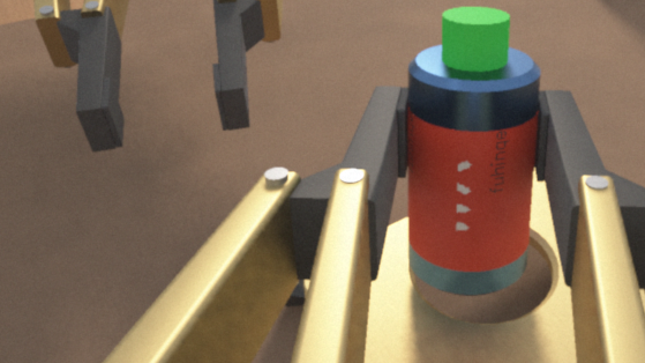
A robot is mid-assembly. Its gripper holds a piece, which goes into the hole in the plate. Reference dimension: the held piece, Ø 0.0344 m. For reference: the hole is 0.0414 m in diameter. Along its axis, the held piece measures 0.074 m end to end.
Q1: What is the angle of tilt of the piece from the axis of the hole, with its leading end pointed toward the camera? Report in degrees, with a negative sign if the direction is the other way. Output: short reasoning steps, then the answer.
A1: If it were straight, the piece would be seen about 46° from end-on
It's seen about 54° from end-on
Its tail end leans 54 - 46 = 8° away from the camera, so its leading end points toward the camera
Final answer: 8

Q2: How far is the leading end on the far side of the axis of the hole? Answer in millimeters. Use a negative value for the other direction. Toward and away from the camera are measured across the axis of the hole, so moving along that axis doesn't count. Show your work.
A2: Leading end at (467, 261), hole at (483, 263)
Gap along the axis ≈ 3.4 mm
Pushed straight in, it lands at (467, 270)
Its miss has a component of 7.3 px toward the camera
Scale that way ≈ 2.48 px/mm
Offset = 7.3 / 2.48 = 2.9 mm
Final answer: -2.9

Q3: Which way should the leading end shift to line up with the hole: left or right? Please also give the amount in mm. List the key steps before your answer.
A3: Leading end at (467, 261), hole at (483, 263)
Gap along the axis ≈ 3.4 mm
Pushed straight in, it lands at (467, 270)
Its miss has a component of 16.0 px left
Scale that way ≈ 3.4 px/mm
Offset = 16.0 / 3.4 = 4.7 mm
Final answer: Right, 4.7 mm
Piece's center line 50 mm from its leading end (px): (473, 101)
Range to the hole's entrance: 20.5 cm
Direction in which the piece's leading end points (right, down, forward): [-0.02, 0.94, 0.33]
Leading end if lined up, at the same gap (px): (483, 254)
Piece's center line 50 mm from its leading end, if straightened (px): (471, 113)
